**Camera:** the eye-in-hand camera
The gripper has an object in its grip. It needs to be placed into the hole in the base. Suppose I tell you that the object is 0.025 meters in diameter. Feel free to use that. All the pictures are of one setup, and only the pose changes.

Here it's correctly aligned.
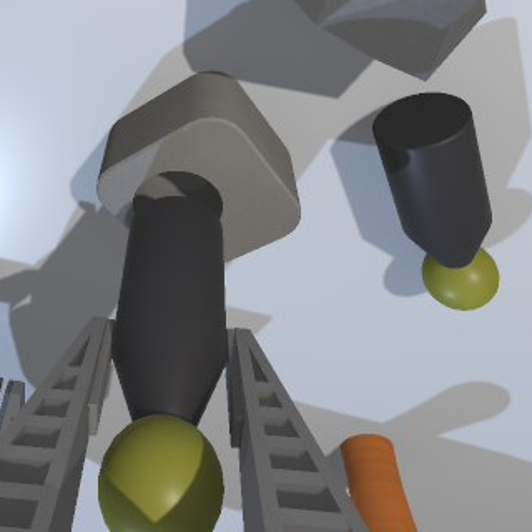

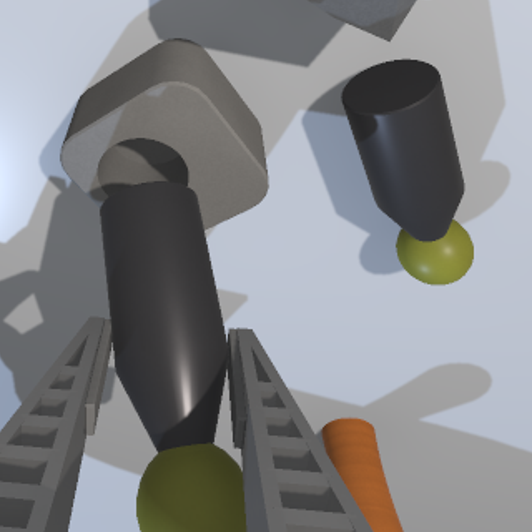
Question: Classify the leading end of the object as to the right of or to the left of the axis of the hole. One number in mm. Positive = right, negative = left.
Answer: 3
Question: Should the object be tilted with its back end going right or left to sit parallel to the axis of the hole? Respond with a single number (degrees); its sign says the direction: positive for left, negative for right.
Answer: 14.3
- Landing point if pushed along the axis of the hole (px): (153, 169)

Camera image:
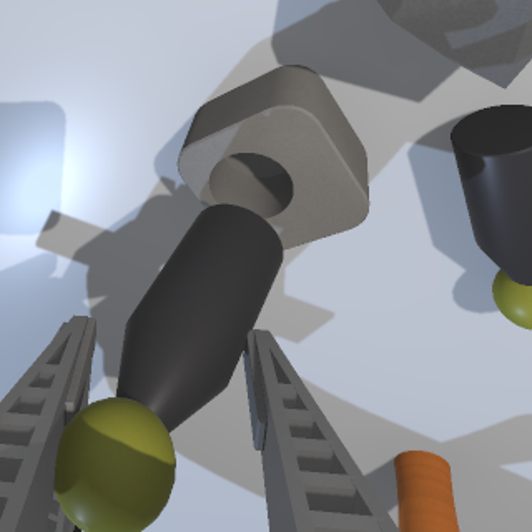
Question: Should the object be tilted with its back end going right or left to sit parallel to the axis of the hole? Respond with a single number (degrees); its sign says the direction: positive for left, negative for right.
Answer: -11.9
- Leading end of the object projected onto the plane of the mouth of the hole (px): (250, 180)

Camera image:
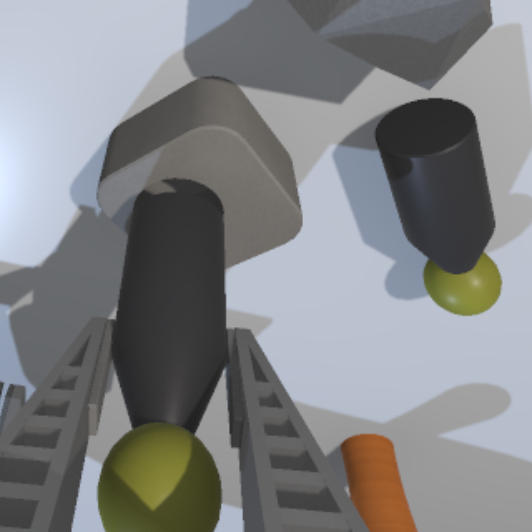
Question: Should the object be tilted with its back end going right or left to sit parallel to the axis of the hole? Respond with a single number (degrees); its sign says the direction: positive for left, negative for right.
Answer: -0.2
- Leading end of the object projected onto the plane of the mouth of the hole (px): (178, 204)

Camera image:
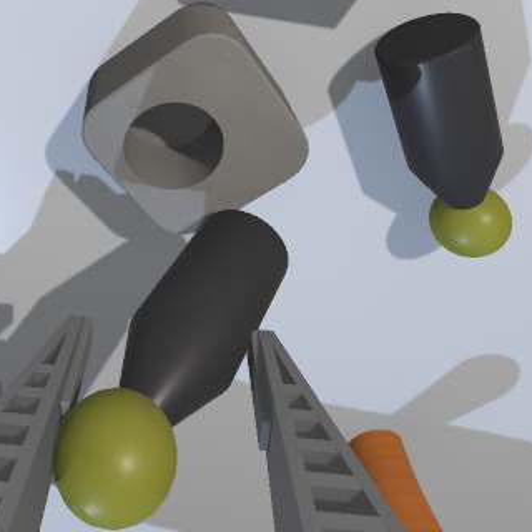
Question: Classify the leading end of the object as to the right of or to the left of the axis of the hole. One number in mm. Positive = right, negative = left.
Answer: 13
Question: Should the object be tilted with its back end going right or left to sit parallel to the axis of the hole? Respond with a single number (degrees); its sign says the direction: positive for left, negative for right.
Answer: -29.3
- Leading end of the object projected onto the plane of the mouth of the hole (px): (238, 232)

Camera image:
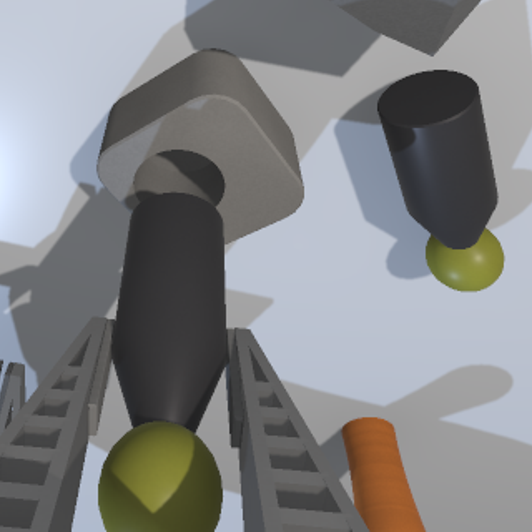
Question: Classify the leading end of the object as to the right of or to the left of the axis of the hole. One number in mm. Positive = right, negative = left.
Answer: 0
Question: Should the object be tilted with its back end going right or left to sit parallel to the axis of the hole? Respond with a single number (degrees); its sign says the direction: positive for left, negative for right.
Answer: 0.0
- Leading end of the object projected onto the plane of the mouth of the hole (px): (178, 196)

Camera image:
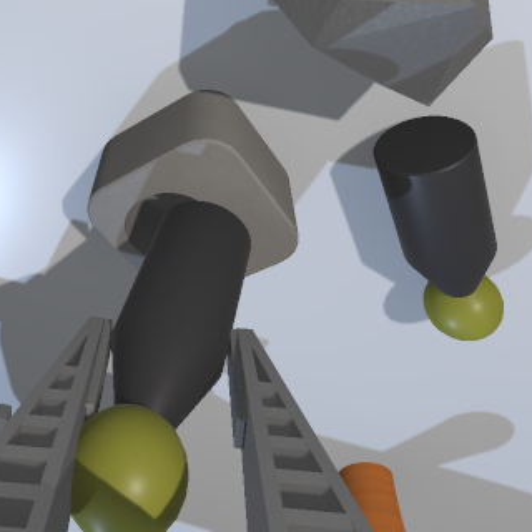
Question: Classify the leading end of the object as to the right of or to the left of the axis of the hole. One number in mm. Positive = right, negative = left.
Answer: 9
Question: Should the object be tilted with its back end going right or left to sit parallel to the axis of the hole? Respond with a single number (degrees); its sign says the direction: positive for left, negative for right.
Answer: -11.7
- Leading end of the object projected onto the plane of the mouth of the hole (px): (205, 230)

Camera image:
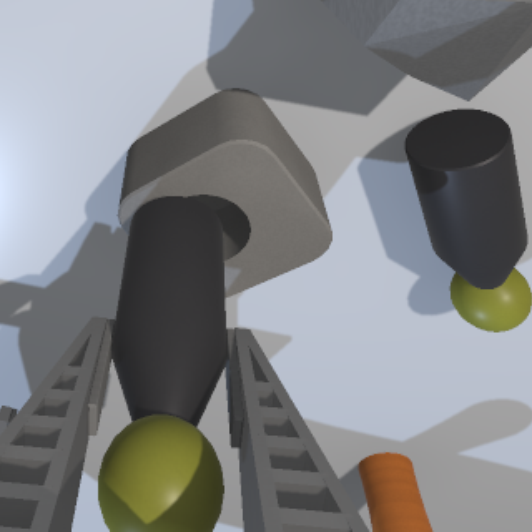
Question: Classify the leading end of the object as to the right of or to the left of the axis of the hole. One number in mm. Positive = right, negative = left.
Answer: -7
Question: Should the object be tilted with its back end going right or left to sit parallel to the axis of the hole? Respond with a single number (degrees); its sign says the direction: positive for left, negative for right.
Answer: -1.1
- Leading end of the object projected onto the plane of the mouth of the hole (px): (176, 228)
